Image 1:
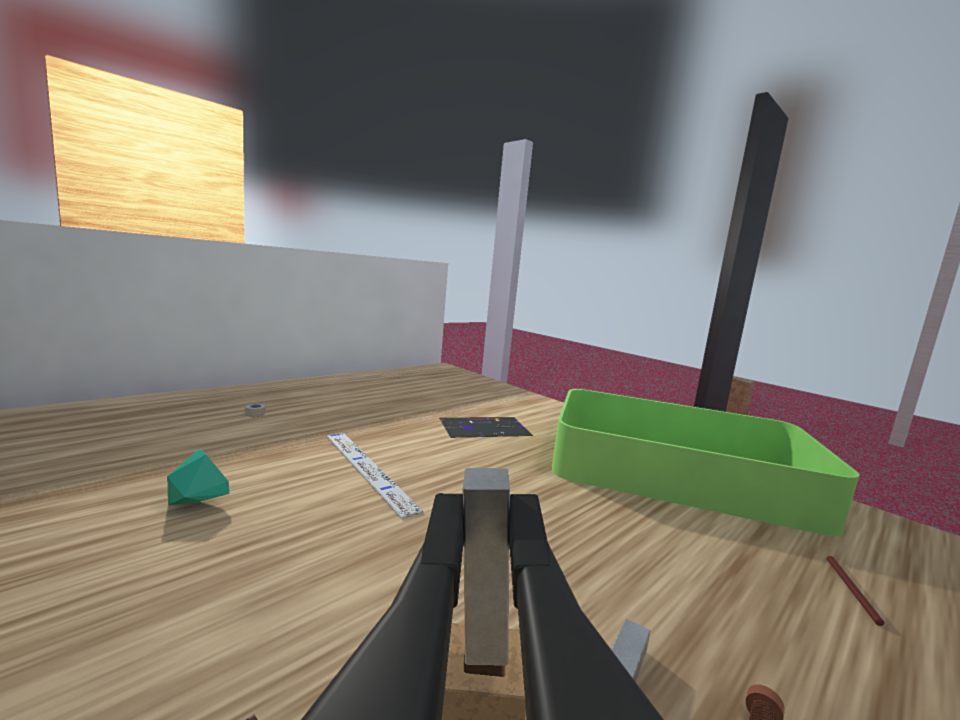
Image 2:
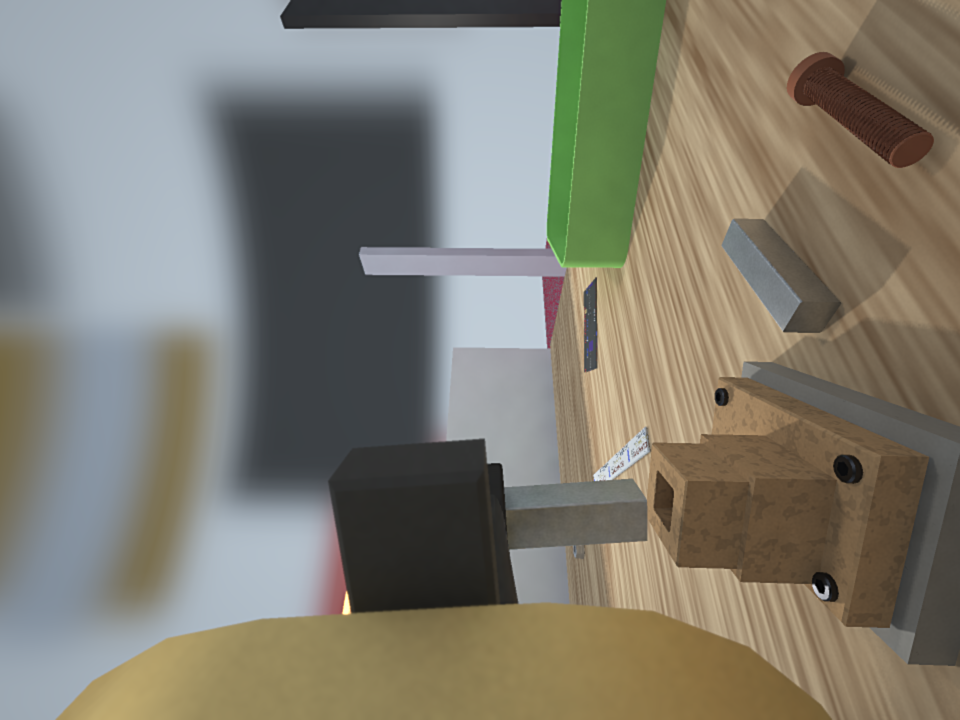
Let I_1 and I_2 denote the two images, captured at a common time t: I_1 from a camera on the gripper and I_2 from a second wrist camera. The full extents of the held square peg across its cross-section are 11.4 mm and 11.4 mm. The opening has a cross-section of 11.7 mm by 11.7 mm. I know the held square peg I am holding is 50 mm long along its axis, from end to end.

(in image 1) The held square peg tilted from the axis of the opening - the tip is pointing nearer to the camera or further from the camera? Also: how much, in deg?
0.8° further
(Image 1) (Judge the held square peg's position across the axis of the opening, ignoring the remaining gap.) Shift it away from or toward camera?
Away
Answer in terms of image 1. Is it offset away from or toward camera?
Toward
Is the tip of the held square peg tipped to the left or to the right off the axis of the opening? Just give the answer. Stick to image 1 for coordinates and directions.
Right
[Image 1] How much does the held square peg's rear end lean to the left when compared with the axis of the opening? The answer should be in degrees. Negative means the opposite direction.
5.6
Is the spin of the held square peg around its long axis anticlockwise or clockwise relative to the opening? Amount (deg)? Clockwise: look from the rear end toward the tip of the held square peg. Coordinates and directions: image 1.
0.0°
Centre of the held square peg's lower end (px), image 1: (486, 646)
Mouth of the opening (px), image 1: (485, 656)
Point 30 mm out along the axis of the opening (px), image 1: (495, 564)
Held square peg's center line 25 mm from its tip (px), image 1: (486, 566)
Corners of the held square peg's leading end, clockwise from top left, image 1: (467, 629), (506, 630), (508, 665), (464, 664)
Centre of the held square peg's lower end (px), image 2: (639, 508)
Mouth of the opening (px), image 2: (663, 500)
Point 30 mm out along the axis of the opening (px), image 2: (547, 497)
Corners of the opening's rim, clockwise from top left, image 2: (656, 469), (674, 490), (669, 533), (653, 508)
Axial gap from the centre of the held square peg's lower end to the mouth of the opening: 7.4 mm
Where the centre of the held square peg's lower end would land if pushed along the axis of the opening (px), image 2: (669, 509)
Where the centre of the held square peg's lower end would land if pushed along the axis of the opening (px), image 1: (484, 669)
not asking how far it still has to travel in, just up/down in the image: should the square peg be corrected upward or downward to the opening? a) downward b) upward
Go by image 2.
b
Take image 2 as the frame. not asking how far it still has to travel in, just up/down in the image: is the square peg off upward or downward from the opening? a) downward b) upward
a
